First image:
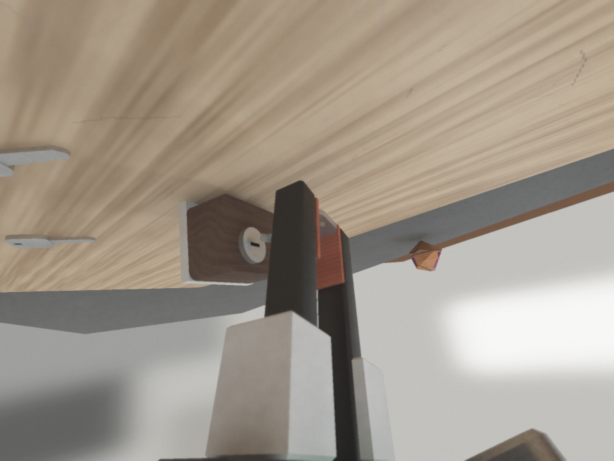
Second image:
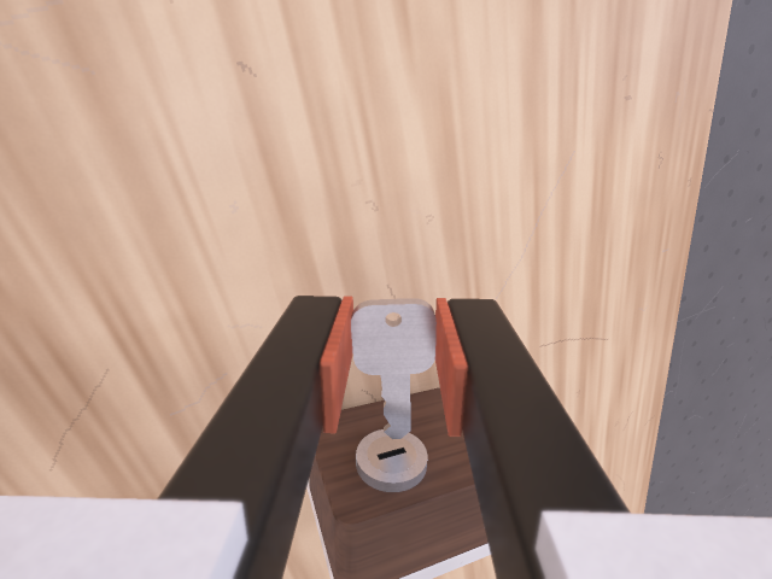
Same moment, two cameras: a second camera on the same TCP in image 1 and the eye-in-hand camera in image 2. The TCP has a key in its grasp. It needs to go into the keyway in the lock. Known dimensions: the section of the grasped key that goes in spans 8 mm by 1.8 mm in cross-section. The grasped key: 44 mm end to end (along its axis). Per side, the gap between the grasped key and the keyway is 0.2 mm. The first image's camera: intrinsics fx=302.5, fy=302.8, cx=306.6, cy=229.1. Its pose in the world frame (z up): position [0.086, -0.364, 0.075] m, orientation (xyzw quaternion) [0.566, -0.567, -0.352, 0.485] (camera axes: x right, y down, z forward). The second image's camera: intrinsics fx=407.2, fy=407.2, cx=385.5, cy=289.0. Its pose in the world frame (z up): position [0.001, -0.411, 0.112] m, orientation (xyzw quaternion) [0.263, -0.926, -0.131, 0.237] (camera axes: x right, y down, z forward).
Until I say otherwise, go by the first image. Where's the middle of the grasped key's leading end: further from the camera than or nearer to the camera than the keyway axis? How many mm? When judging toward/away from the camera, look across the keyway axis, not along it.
3 mm further
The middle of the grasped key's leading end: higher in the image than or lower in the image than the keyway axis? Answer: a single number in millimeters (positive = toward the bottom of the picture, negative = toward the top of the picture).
-2
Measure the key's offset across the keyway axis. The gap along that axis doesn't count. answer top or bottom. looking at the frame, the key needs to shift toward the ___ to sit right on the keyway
bottom
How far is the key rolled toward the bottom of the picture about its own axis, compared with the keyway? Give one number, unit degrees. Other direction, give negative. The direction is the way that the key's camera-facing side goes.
-20.8
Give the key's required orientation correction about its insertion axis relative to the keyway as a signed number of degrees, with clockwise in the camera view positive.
-20.8°
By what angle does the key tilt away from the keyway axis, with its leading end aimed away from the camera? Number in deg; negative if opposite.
5.6
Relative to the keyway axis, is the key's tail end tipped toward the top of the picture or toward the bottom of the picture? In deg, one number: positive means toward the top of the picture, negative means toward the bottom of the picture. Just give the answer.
-1.2
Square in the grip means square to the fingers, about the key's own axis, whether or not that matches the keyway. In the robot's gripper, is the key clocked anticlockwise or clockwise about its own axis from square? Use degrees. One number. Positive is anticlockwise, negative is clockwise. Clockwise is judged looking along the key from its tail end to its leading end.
2.4
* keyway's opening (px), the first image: (255, 244)
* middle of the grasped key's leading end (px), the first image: (261, 239)
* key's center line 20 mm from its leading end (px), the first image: (290, 231)
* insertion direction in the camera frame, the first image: [-0.87, 0.26, 0.41]
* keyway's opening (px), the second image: (391, 453)
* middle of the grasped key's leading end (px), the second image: (396, 436)
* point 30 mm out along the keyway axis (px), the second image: (396, 363)
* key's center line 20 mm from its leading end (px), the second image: (395, 382)
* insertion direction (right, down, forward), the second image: [-0.03, 0.92, 0.38]
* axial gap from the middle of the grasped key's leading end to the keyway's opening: 3 mm
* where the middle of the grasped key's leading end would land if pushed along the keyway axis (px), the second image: (396, 444)
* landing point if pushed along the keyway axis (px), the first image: (257, 240)
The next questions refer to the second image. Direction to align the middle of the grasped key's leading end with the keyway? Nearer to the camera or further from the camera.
nearer
